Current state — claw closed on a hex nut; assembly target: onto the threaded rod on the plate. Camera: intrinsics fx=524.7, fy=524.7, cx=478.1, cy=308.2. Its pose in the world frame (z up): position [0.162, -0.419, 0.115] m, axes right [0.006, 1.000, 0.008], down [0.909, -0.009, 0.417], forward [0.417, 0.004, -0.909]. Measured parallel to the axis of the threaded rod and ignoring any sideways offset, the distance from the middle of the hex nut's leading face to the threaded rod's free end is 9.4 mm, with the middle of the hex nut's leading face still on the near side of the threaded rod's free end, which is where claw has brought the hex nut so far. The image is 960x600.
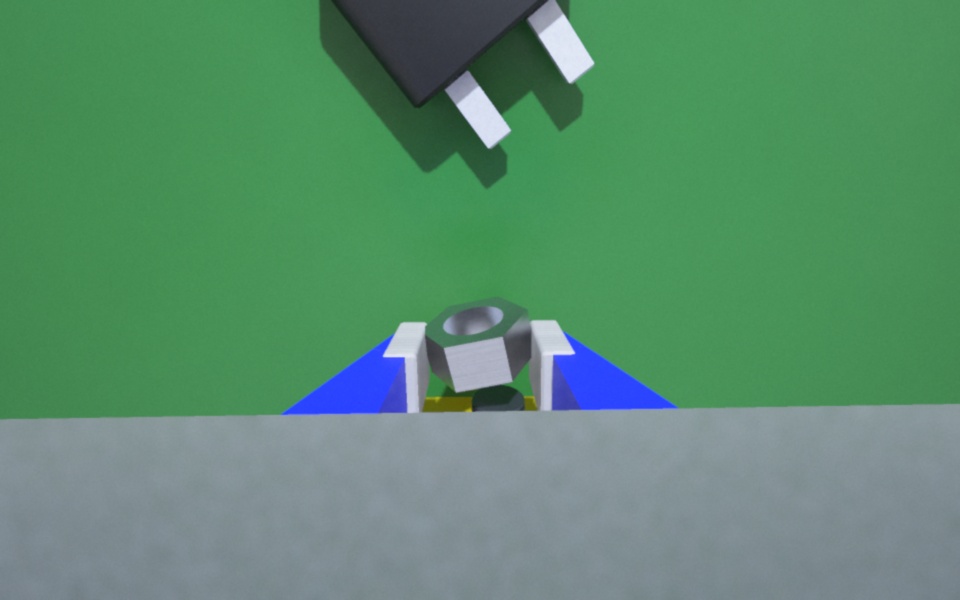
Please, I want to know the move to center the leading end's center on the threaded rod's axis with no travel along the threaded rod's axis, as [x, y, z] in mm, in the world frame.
[0.0, 3.2, -1.0]

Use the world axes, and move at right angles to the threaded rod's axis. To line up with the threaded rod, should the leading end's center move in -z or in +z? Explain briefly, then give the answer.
Move right ≈ 3.2 mm, along [0.00, 1.00, 0.03]
Move away from the camera ≈ 1.1 mm, along [0.00, 0.03, -1.00]
z: 3.2 × 0.03 + 1.1 × -1.0 = -1.0 mm
Answer: -z

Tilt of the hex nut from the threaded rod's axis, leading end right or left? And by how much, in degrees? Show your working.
Leading end at [483, 363]
10 mm back along its center line: [473, 321]
If it were straight, that would be at [483, 320]
The difference has a component of 10.1 px left
At about 4.97 px/mm, that's 10.1 / 4.97 = 2.0 mm
Its back end leans asin(2.0 / 10) = 12° that way, so its leading end points right
Answer: Right, 12 degrees

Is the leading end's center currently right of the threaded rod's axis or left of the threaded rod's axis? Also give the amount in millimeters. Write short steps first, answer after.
Leading end at [483, 363], threaded rod at [498, 398]
Gap along the axis ≈ 9.4 mm
Pushed straight on, it lands at [483, 401]
Its miss has a component of 14.5 px left
Scale that way ≈ 4.6 px/mm
Offset = 14.5 / 4.6 = 3.2 mm
Answer: Left, 3.2 mm

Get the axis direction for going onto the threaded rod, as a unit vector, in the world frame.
[1.00, 0.00, 0.00]

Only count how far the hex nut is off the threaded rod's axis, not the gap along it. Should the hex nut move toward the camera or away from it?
away

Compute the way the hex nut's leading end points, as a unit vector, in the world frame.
[0.98, 0.20, 0.01]

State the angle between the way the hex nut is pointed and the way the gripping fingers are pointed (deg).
79 degrees

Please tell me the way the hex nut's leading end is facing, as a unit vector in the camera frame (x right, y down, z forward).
[0.21, 0.89, 0.40]

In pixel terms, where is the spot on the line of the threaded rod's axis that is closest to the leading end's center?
[498, 360]
